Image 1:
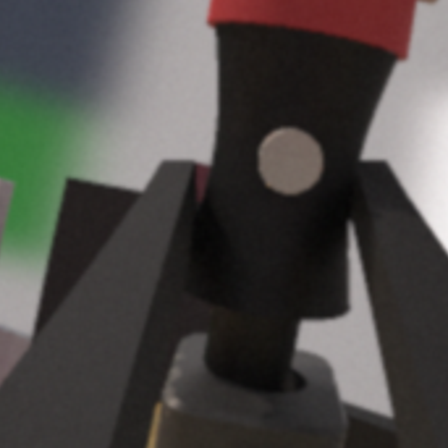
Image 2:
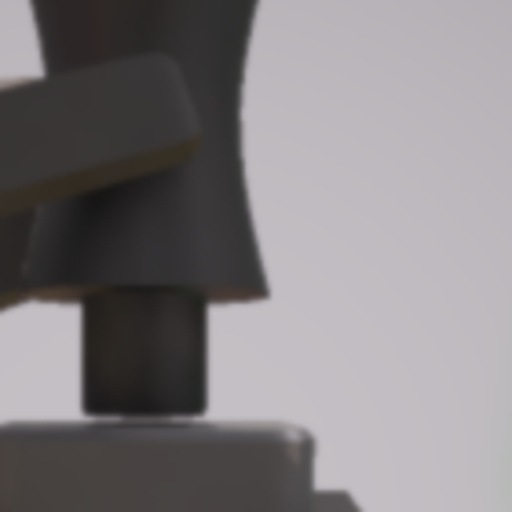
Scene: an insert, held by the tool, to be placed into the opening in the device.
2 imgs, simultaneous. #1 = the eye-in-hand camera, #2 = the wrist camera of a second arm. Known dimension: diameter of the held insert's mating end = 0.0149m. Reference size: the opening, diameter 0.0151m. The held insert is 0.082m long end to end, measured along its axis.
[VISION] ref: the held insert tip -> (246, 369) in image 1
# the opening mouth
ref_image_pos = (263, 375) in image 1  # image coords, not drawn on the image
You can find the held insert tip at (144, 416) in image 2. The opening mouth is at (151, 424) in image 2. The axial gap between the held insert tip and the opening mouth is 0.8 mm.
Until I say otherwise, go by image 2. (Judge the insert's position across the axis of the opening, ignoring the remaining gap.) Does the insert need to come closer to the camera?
Yes.

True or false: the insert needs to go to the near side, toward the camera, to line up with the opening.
True

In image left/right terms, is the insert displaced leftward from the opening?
Yes

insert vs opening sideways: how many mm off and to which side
1 mm, left
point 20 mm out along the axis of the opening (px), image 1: (285, 263)
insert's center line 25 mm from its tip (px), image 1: (273, 226)
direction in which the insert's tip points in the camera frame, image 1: [-0.18, 0.98, 0.06]
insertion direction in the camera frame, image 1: [-0.18, 0.98, 0.06]
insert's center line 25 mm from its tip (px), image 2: (144, 206)
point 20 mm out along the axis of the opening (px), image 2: (151, 250)
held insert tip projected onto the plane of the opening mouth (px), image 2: (144, 423)
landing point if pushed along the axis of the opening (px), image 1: (245, 373)

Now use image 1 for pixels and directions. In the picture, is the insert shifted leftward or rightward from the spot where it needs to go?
It's shifted leftward.

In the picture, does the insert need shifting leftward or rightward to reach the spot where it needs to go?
It needs shifting rightward.
